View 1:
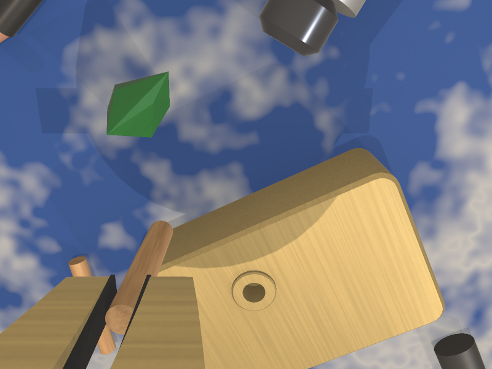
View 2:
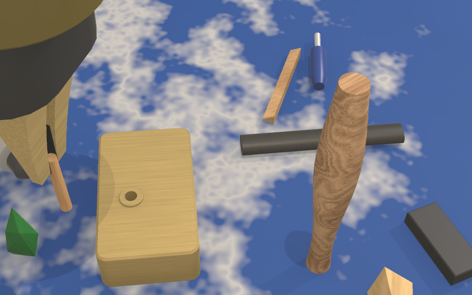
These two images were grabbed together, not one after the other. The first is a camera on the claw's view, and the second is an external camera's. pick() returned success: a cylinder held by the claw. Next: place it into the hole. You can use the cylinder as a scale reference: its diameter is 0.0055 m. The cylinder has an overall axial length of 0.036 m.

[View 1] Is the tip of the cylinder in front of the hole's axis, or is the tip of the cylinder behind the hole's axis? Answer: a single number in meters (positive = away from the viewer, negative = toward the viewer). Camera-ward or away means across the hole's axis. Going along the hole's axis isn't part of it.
-0.0187
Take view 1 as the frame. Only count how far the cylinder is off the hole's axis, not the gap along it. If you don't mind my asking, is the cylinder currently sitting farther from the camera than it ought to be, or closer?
closer
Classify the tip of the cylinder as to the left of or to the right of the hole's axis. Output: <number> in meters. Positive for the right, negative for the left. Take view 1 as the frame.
-0.0253
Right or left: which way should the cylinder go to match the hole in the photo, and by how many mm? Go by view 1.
Right, 25.3 mm
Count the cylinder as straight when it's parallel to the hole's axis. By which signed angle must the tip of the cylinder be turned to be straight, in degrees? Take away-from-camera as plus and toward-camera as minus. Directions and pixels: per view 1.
-2.4°
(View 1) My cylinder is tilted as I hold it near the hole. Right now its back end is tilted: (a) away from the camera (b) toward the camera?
b
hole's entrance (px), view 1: (254, 292)
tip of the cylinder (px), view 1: (161, 231)
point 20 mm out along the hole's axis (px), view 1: (255, 342)
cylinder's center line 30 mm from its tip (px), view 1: (130, 300)
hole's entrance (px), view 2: (130, 196)
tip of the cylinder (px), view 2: (66, 207)
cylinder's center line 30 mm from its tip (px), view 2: (53, 166)
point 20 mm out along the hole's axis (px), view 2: (126, 170)
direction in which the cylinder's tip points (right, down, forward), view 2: [0.02, 0.67, 0.74]
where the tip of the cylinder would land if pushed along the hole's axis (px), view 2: (69, 217)
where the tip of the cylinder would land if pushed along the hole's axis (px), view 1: (167, 216)
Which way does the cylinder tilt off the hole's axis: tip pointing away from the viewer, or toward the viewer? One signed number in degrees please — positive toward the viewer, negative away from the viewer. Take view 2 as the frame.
1.9
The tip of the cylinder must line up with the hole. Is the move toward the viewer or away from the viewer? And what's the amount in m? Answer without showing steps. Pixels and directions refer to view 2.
away, 0.0045 m
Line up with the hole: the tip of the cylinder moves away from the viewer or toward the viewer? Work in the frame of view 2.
away
